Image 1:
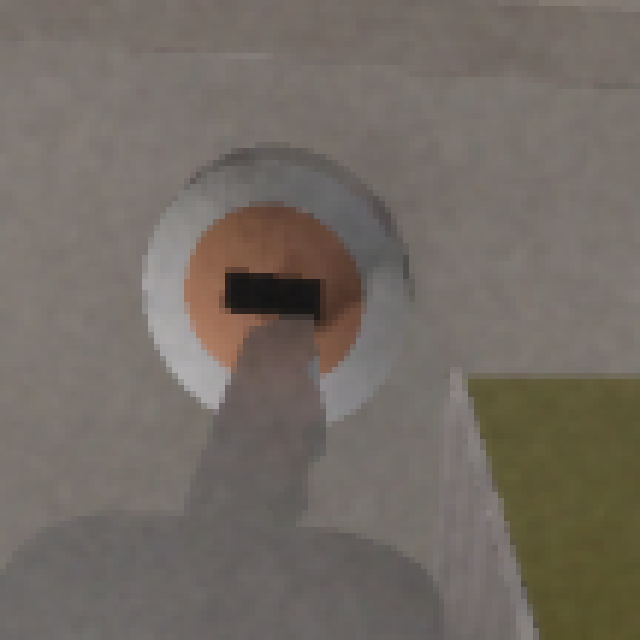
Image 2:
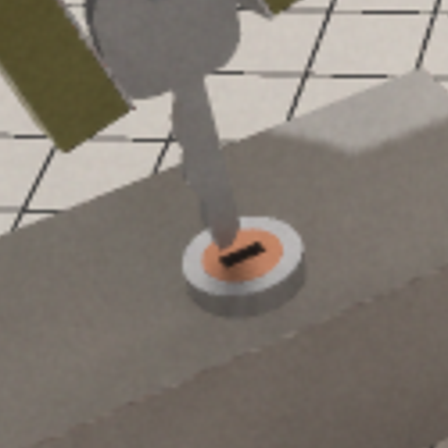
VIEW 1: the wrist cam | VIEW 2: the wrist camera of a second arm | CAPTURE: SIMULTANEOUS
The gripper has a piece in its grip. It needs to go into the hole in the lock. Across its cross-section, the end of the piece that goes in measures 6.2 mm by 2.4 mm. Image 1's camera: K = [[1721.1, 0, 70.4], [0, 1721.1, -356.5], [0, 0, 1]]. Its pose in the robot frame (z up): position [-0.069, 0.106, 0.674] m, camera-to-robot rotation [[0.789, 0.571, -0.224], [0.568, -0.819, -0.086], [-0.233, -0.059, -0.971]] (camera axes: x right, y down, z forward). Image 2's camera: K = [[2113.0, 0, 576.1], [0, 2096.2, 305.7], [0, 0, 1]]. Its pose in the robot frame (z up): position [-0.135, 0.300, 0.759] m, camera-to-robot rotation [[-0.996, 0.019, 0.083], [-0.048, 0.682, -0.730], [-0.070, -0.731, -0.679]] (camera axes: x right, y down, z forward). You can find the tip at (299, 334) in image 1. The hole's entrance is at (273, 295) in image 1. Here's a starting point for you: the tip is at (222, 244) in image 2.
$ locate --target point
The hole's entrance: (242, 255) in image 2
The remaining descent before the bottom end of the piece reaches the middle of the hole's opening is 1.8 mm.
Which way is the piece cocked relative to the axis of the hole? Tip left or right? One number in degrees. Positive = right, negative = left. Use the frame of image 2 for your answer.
+1
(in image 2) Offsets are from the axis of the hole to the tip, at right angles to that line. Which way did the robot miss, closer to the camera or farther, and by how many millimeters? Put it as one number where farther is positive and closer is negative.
+1.2 mm
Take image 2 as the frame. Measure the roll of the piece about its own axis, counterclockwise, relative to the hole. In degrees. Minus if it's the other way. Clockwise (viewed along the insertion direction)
+2
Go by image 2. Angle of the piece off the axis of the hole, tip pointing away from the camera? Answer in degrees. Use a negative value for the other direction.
-1
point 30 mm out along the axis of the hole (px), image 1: (202, 477)
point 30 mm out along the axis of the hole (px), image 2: (204, 95)
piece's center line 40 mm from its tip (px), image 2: (164, 22)
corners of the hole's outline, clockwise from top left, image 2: (217, 258), (258, 241), (266, 251), (225, 269)
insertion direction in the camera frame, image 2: [0.07, 0.73, 0.68]
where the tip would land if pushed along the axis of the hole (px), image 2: (225, 253)
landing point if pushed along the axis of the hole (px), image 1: (302, 326)
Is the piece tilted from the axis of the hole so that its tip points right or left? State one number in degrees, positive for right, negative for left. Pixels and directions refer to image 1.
-1
